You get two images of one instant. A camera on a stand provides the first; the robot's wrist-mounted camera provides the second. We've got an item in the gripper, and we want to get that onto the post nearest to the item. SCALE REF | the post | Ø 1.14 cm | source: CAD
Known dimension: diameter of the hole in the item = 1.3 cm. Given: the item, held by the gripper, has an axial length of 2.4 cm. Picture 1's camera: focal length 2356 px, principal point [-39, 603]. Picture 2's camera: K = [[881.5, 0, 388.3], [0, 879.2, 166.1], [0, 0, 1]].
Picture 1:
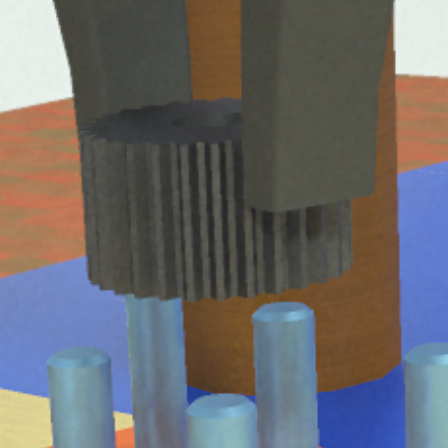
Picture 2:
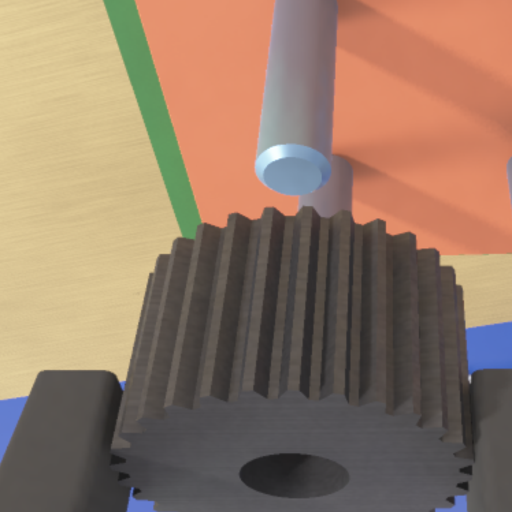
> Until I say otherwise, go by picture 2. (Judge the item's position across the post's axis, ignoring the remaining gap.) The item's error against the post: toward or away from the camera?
Away
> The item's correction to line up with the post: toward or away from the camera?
Toward
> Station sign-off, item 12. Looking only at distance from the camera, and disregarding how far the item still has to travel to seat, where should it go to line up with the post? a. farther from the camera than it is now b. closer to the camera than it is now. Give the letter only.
b
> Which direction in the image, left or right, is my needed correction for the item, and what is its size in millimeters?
Left, 3.3 mm
